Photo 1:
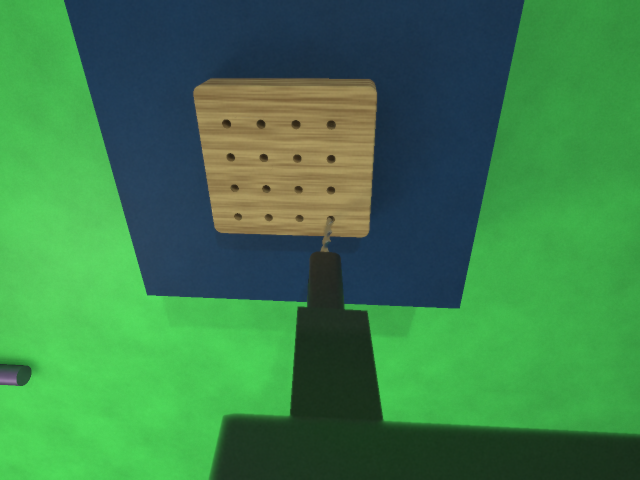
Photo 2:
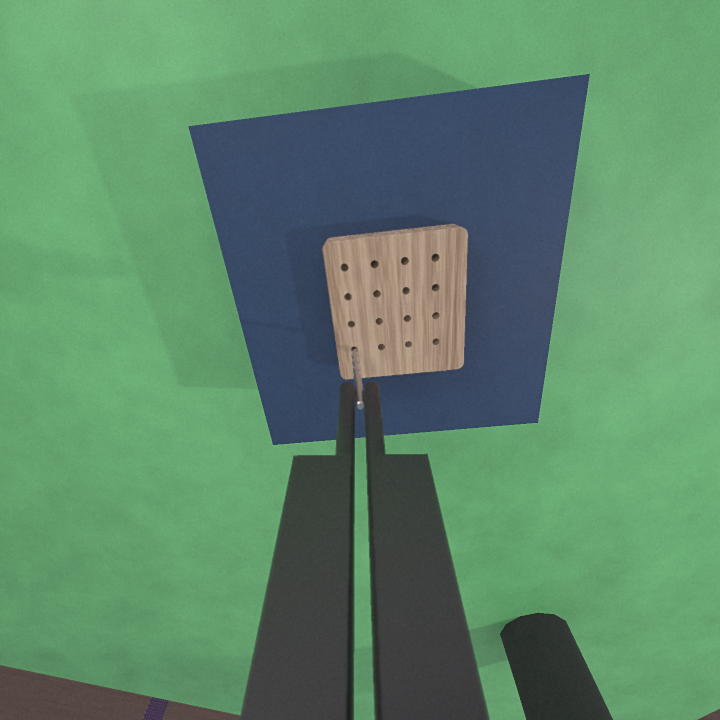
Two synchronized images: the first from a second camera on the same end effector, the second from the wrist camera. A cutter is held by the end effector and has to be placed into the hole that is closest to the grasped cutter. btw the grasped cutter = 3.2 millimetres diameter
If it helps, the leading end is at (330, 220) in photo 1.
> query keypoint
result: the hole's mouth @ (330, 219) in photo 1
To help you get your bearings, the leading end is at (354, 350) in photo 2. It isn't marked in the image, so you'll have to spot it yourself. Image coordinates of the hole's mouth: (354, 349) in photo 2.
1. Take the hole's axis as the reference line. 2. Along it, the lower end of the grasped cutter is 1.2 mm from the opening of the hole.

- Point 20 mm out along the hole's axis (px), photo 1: (327, 244)
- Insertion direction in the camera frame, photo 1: [0.08, -0.51, 0.86]
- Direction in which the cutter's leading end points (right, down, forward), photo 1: [0.10, -0.47, 0.88]
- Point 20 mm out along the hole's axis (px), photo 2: (354, 368)
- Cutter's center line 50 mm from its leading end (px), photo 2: (360, 405)
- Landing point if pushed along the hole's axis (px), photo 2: (354, 349)
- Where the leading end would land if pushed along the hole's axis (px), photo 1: (330, 219)
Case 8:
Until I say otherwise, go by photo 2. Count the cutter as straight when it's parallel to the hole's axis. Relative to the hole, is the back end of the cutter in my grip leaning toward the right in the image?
Yes
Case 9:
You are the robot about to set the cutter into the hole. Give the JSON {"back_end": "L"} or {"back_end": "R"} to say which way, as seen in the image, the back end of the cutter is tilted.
{"back_end": "R"}
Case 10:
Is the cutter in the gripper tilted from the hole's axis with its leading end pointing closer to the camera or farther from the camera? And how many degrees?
Farther, 1°
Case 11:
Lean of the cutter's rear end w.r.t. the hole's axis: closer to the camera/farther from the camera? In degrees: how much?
Closer, 1°
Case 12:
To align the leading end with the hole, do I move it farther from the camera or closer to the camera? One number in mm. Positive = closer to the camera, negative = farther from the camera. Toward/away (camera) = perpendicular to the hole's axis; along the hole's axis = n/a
-0.1
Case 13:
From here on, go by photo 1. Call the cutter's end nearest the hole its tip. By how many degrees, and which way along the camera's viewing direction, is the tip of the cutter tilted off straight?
3° away from the camera
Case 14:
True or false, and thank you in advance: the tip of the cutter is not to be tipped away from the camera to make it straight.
True
